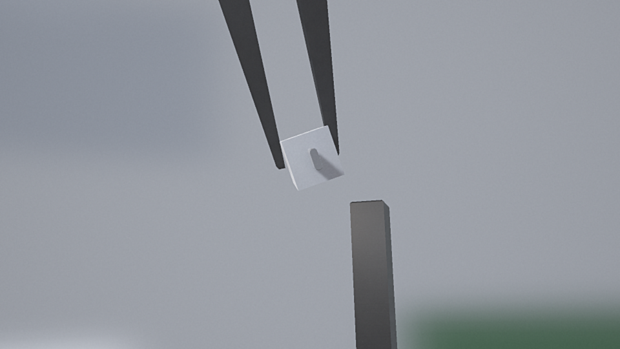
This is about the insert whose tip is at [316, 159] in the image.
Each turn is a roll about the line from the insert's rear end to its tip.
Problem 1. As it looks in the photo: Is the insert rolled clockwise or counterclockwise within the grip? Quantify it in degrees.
7.1° counterclockwise
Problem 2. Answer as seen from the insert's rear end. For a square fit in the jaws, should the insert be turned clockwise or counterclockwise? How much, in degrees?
7.1° counterclockwise
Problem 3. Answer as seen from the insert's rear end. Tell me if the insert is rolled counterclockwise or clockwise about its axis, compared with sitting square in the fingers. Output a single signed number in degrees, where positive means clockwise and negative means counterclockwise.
7.1
